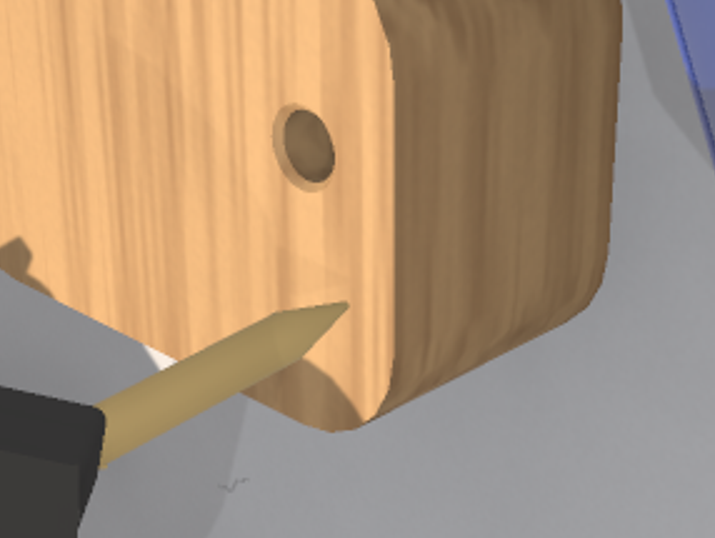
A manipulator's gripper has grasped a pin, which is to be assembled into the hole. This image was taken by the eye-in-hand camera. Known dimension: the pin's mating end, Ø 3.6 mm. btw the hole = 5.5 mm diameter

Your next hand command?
Swing the pin's tail end 4° toward the top of the picture and 5° toward the viewer, pivoting on its tip. Move the pin 11 mm toward the top of the picture and 3 mm away from the viewer. Then guide it straight in.
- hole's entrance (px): [302, 148]
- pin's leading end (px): [346, 304]
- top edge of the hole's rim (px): [289, 112]
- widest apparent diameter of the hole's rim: 76 px
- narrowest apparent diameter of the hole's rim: 48 px
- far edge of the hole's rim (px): [281, 157]
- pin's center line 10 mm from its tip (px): [233, 364]
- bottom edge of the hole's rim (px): [316, 183]
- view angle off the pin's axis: 57°
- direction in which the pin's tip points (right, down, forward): [0.66, -0.38, 0.65]
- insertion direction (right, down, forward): [0.63, -0.29, 0.72]
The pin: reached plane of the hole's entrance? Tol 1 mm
no
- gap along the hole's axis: 3 mm
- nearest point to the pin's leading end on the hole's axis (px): [267, 159]
